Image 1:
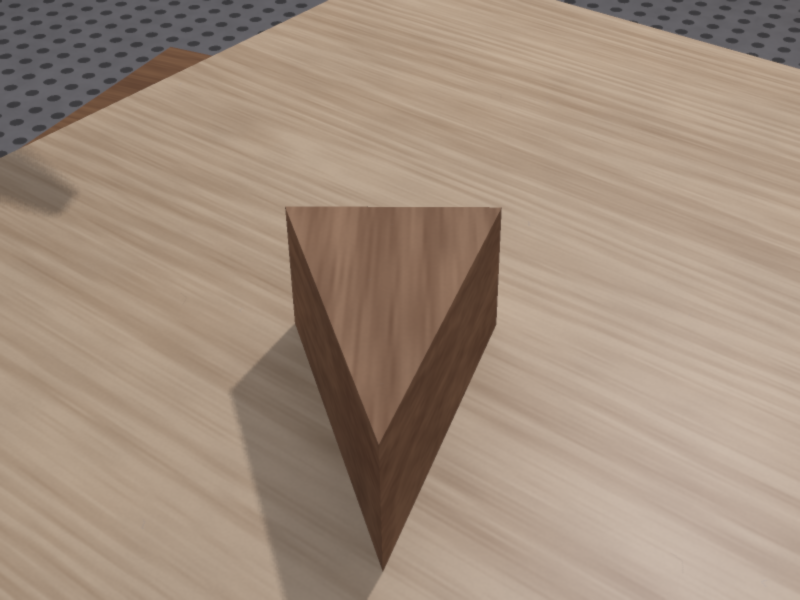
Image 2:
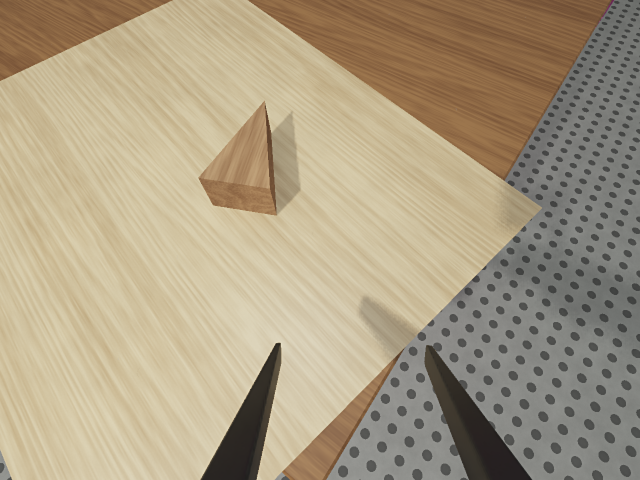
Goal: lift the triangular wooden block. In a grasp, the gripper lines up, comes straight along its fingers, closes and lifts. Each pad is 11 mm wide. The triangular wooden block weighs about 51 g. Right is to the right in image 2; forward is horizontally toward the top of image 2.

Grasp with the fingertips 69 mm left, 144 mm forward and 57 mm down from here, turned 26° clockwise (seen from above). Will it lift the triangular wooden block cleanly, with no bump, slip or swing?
Yes.
